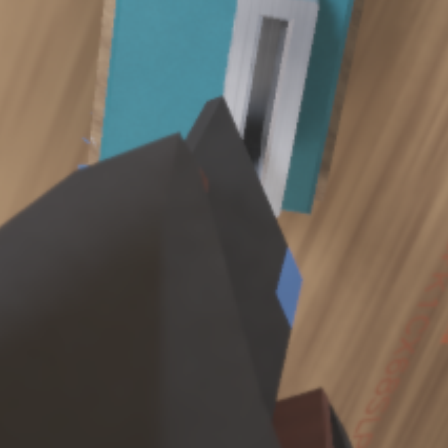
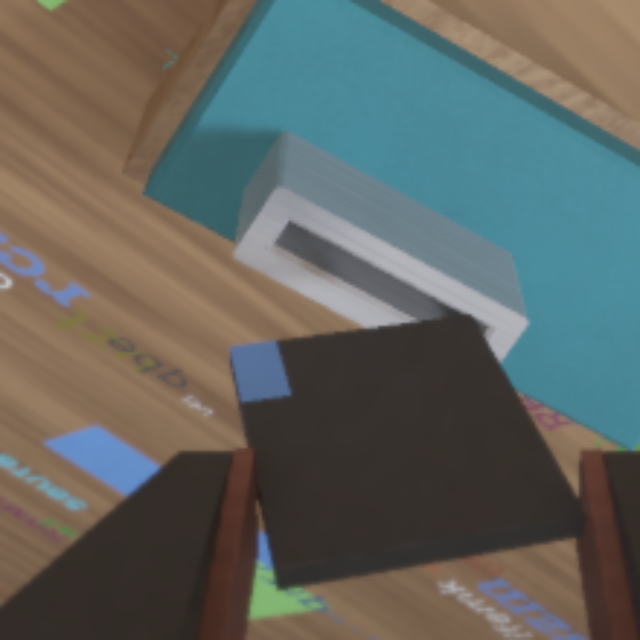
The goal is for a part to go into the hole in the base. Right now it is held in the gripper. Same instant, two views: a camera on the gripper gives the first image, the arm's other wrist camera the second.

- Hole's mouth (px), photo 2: (382, 289)
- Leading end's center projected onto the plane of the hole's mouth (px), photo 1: (258, 134)
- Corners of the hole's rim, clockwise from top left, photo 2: (288, 223), (489, 330), (473, 352), (273, 246)
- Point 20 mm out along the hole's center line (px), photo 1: (255, 208)
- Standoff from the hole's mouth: 11.7 mm
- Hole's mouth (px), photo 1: (260, 109)
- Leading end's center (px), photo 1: (255, 190)
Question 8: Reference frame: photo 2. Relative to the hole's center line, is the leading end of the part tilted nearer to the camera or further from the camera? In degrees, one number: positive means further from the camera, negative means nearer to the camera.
4
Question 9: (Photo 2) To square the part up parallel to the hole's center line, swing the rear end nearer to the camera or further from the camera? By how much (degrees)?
Further, 4 degrees
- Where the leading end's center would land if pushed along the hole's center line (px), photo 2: (352, 275)
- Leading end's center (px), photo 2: (352, 338)
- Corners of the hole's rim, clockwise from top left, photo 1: (262, 18), (288, 22), (258, 193), (234, 190)
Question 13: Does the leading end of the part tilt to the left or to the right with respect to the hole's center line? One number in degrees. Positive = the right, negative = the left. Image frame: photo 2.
-11
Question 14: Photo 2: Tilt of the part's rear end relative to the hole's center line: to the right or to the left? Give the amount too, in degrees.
Right, 11 degrees
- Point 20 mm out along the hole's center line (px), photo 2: (388, 405)
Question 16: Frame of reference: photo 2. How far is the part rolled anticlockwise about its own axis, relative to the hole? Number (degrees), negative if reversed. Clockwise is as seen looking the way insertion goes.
32
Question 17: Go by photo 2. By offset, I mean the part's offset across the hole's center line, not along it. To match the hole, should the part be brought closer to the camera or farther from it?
Farther
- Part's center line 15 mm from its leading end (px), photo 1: (230, 258)
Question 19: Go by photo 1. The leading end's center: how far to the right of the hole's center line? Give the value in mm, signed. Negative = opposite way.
-0.1
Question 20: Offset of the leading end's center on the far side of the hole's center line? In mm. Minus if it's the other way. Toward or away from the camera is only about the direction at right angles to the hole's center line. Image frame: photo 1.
3.7
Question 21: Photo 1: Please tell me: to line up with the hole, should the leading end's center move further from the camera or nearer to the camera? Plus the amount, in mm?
Nearer, 3.7 mm
